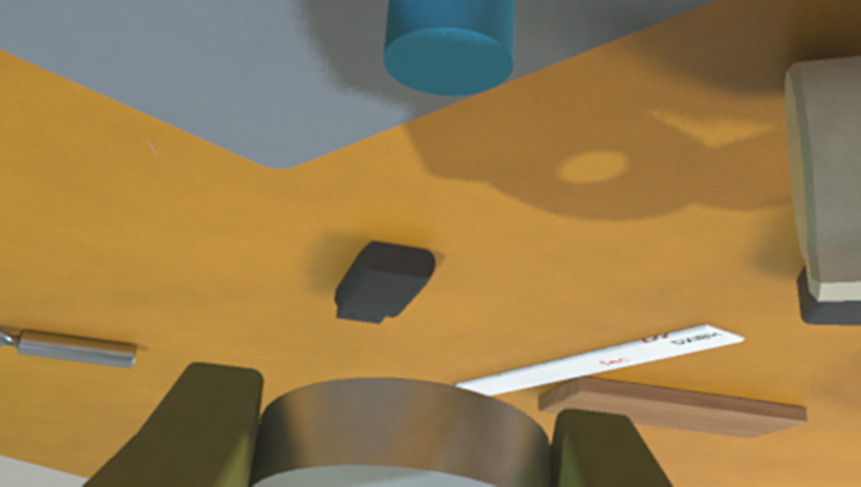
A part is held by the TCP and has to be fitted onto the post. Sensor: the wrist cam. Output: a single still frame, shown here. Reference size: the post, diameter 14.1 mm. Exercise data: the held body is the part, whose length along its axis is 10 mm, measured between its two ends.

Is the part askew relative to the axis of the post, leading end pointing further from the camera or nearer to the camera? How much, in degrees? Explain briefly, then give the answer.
If it were straight, the part would be seen about 80° from end-on
It's seen about 70° from end-on
Its back end leans 80 - 70 = 10° nearer to the camera, so its leading end points further from the camera
Answer: 10° further

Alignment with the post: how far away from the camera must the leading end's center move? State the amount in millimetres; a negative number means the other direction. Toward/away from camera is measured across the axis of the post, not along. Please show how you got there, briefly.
Leading end at (404, 437), post at (448, 63)
Gap along the axis ≈ 32.5 mm
Pushed straight on, it lands at (420, 202)
Its miss has a component of 137.7 px further from the camera
Scale that way ≈ 3.59 px/mm
Offset = 137.7 / 3.59 = 38.4 mm
Answer: -38.4

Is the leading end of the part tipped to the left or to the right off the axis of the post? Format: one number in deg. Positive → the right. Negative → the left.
1

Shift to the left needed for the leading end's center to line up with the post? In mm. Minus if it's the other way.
-2.3
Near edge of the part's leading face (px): (407, 377)
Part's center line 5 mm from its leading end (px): (400, 476)
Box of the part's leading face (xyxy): [260, 376, 549, 485]
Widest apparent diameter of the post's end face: 130 px
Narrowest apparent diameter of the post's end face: 68 px
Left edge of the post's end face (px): (383, 59)
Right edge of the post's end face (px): (513, 67)
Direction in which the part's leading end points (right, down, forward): [0.08, -0.79, 0.61]
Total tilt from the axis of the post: 11°
